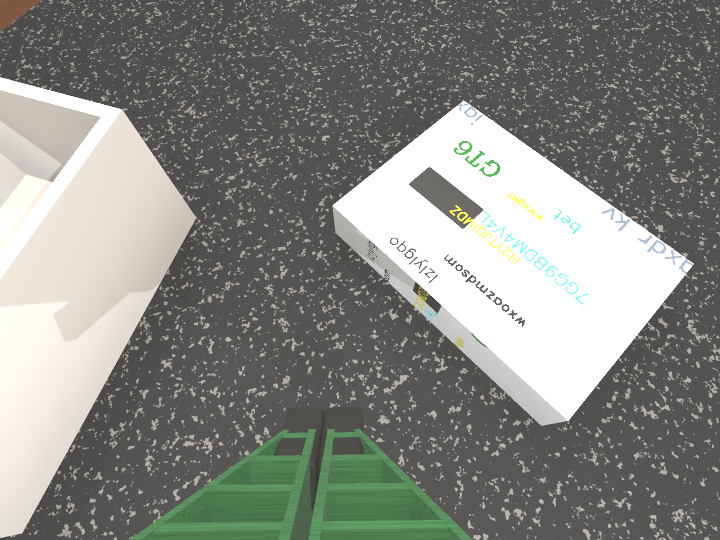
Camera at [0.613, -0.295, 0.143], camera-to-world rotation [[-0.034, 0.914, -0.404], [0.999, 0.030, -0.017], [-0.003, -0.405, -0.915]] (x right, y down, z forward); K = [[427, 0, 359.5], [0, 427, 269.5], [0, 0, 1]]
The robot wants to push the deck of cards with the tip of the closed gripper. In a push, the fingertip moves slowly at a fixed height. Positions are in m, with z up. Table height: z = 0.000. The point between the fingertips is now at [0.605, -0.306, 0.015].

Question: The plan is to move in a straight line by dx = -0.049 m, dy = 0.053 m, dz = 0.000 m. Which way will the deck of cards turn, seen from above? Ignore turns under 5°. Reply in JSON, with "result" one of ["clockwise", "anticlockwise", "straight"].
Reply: {"result": "anticlockwise"}
